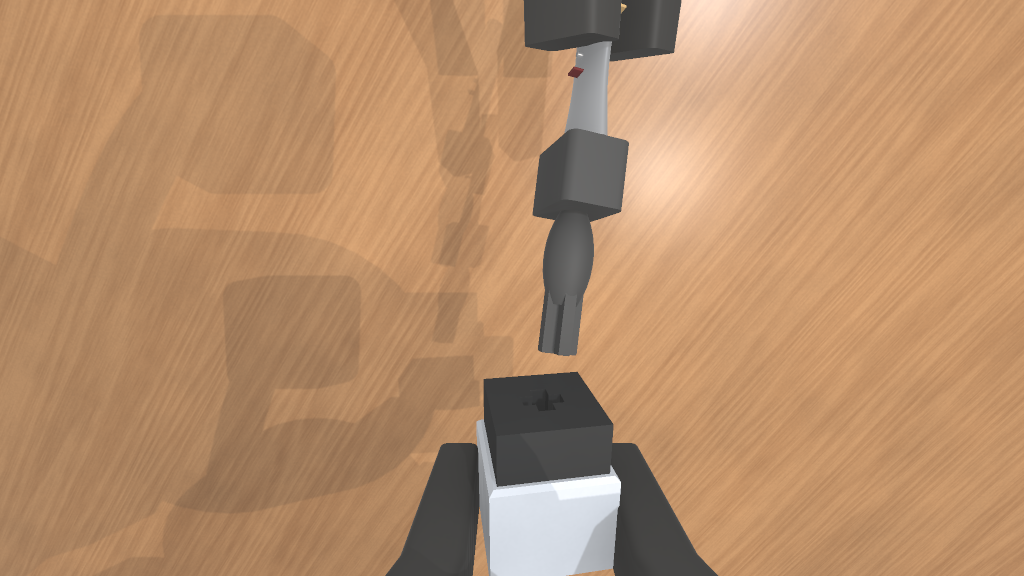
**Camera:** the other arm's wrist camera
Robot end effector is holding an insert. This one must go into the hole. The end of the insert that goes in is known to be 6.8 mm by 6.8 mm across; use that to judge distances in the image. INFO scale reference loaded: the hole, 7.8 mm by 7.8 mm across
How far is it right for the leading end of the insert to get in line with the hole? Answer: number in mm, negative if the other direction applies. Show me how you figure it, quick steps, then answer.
Leading end at (556, 353), hole at (542, 399)
Gap along the axis ≈ 9.3 mm
Pushed straight in, it lands at (555, 398)
Its miss has a component of 13.2 px right
Scale that way ≈ 5.31 px/mm
Offset = 13.2 / 5.31 = 2.5 mm
=> -2.5
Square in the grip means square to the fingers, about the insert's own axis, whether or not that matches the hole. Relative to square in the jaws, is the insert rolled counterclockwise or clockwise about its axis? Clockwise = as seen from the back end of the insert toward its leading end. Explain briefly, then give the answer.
Across its leading end, its midline runs from (539, 351) to (574, 354)
Square in the fingers, that would run from (543, 352) to (569, 353)
So it's rolled about 25° clockwise
=> clockwise
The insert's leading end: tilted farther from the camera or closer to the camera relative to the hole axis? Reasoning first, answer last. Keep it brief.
If it were straight, the insert would be seen about 66° from end-on
It's seen about 85° from end-on
Its back end leans 85 - 66 = 19° farther from the camera, so its leading end points closer to the camera
=> closer
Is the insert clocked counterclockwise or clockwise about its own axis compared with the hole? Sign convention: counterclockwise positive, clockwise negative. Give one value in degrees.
5
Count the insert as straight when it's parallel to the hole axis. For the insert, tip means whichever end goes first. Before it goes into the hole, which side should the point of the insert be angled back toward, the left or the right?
It should be angled back toward the right.
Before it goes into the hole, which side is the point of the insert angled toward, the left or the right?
It's angled toward the left.
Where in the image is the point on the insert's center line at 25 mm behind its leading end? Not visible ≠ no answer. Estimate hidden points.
(572, 219)
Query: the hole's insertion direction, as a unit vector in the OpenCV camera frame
[0.00, 0.96, 0.27]
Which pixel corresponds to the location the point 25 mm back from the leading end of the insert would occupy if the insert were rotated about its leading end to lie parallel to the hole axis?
(561, 216)
